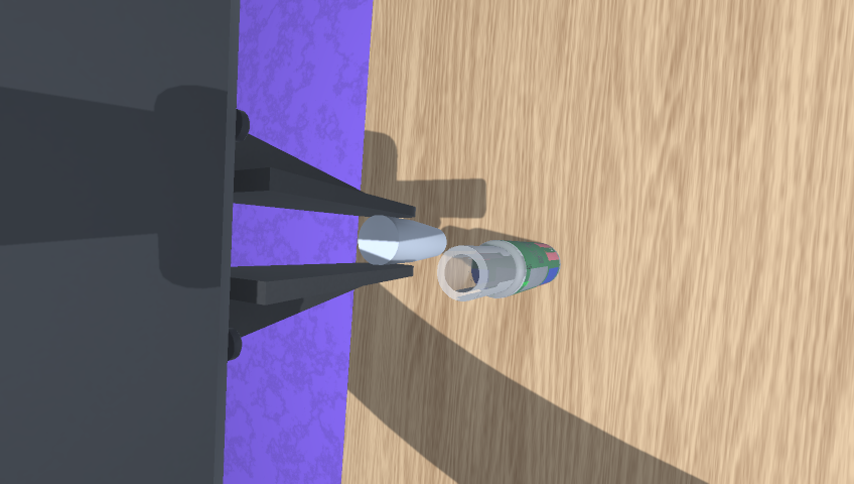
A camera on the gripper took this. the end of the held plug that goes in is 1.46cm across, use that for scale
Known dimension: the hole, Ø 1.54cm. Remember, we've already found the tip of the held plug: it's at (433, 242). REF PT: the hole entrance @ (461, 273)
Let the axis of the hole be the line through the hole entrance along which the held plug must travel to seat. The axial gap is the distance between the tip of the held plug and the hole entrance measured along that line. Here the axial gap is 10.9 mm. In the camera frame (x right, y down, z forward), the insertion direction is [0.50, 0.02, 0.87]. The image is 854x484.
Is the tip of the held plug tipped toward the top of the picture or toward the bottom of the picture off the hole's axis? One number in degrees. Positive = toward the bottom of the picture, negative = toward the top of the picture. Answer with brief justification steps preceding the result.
Tip at (433, 242)
30 mm back along its center line: (388, 240)
If it were straight, that would be at (388, 240)
The difference has a component of 0.0 px toward the top of the picture
At about 3.13 px/mm, that's 0.0 / 3.13 = 0.0 mm
Its back end leans asin(0.0 / 30) = 0° that way
Answer: 0
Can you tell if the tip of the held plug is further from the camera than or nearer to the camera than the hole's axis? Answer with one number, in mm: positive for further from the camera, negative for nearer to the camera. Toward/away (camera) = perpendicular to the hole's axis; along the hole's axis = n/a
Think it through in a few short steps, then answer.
Tip at (433, 242), hole at (461, 273)
Gap along the axis ≈ 10.9 mm
Pushed straight in, it lands at (446, 242)
Its miss has a component of 13.6 px further from the camera
Scale that way ≈ 2.22 px/mm
Offset = 13.6 / 2.22 = 6.1 mm
Answer: +6.1
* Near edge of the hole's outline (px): (479, 273)
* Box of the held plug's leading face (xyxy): [421, 227, 446, 256]
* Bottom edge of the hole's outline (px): (462, 292)
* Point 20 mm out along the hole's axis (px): (438, 276)
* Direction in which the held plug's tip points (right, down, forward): [0.50, 0.02, 0.87]
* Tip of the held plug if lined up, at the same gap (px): (449, 274)
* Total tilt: 0°
